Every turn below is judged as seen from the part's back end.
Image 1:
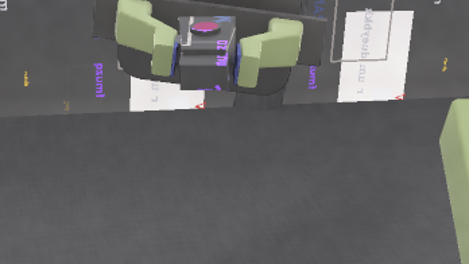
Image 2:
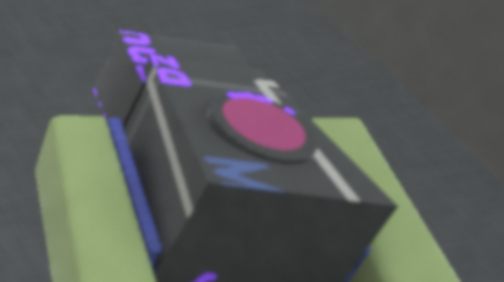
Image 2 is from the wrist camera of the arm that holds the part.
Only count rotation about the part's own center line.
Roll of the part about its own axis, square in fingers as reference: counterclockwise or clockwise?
clockwise
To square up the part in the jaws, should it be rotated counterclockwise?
yes
